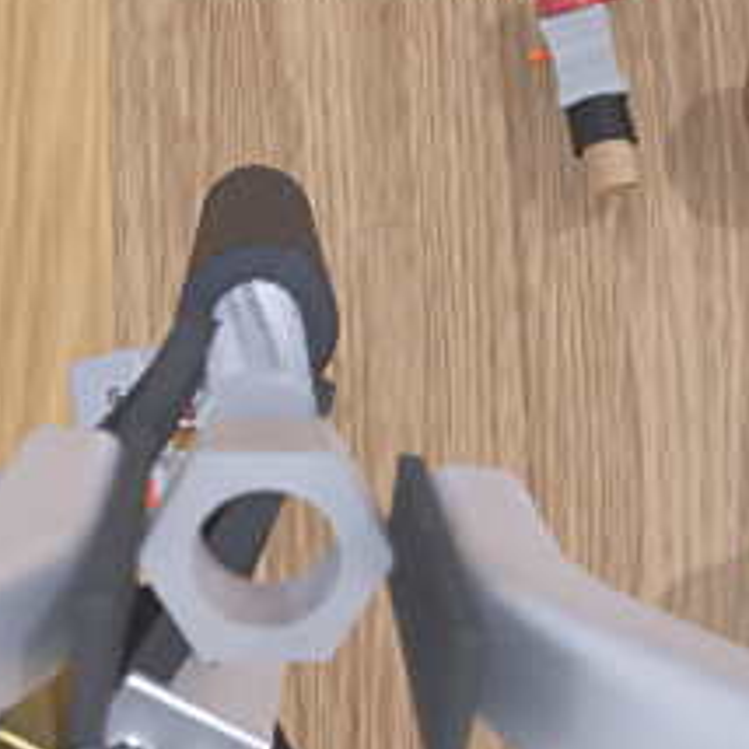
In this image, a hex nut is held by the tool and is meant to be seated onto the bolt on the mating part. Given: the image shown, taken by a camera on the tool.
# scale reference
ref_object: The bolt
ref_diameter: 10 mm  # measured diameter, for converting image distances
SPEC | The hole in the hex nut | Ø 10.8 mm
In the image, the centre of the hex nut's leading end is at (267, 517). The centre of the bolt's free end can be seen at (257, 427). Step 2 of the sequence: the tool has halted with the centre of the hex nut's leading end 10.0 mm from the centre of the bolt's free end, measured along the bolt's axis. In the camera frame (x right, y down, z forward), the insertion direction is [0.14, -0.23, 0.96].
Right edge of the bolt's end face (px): (315, 426)
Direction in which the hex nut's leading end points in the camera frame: [0.16, -0.25, 0.96]
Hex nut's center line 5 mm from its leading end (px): (266, 542)

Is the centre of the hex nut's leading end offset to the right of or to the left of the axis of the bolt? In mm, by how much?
0.7 mm right

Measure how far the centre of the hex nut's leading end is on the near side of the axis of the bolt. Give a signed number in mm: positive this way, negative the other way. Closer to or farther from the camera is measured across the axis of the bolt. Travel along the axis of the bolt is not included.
-4.3

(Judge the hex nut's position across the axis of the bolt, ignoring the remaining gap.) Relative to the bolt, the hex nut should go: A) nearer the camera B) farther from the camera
A
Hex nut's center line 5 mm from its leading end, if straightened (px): (267, 540)

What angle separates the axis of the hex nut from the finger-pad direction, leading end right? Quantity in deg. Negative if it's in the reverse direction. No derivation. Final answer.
+1.3
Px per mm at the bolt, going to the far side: 11.7
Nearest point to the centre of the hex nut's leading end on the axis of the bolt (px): (257, 464)
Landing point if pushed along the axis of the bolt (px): (266, 477)
